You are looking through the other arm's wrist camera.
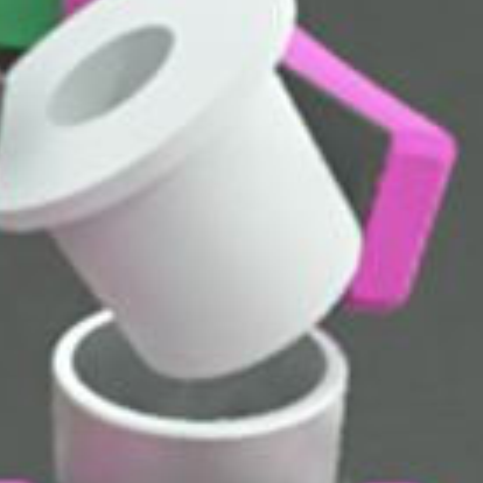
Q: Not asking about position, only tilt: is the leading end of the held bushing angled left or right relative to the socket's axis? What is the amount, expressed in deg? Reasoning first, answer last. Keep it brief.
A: Leading end at [243, 285]
20 mm back along its center line: [123, 97]
If it were straight, that would be at [257, 41]
The difference has a component of 131.3 px left
At about 13.29 px/mm, that's 131.3 / 13.29 = 9.9 mm
Its rear end leans asin(9.9 / 20) = 30° that way, so its leading end points right
Answer: 30° right
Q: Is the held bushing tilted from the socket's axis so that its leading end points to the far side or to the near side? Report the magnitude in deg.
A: 14° to the far side
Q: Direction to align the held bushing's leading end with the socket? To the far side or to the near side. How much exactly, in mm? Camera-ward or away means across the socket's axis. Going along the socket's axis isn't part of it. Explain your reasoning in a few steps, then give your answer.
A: Leading end at [243, 285], socket at [197, 358]
Gap along the axis ≈ 6.7 mm
Pushed straight in, it lands at [239, 356]
Its miss has a component of 2.7 px to the far side
Scale that way ≈ 5.31 px/mm
Offset = 2.7 / 5.31 = 0.5 mm
Answer: 0.5 mm to the near side
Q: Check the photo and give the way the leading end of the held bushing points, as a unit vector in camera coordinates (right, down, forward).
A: [0.53, 0.60, 0.60]
